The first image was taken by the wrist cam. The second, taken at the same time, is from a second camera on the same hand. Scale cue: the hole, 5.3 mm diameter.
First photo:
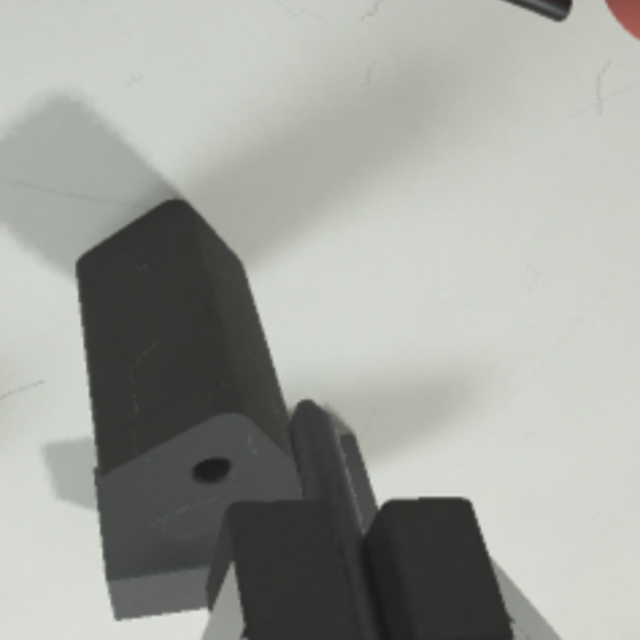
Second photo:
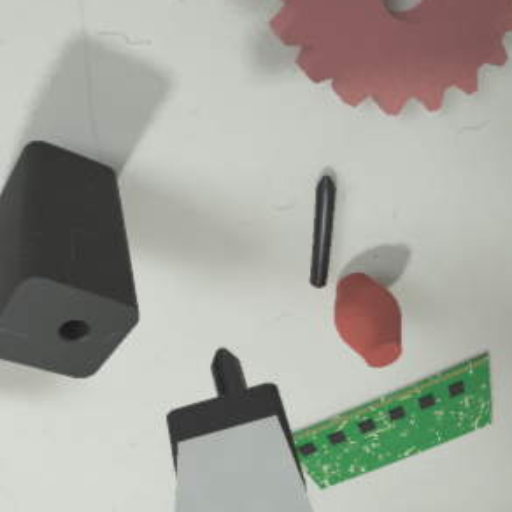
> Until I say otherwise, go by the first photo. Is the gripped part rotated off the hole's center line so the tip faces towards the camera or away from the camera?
away
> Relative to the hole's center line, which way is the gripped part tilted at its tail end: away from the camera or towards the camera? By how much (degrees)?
towards, 2°
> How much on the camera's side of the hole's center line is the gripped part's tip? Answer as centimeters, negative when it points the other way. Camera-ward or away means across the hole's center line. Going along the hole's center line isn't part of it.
2.1
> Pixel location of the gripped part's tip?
(305, 405)
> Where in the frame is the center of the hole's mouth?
(213, 471)
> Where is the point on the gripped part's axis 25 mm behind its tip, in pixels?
(355, 609)
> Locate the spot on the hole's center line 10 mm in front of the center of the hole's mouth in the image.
(225, 534)
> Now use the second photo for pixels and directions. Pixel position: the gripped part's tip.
(221, 351)
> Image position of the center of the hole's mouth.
(74, 331)
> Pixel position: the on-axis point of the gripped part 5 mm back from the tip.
(227, 374)
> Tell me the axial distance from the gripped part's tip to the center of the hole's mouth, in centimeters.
0.9 cm
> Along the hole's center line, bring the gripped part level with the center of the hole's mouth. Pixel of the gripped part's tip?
(211, 310)
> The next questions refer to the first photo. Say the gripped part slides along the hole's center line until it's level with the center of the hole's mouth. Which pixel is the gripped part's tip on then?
(286, 343)
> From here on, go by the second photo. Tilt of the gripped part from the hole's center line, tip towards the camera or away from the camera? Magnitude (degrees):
away, 2°
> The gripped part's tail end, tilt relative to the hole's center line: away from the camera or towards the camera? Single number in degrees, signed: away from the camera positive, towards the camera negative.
-2
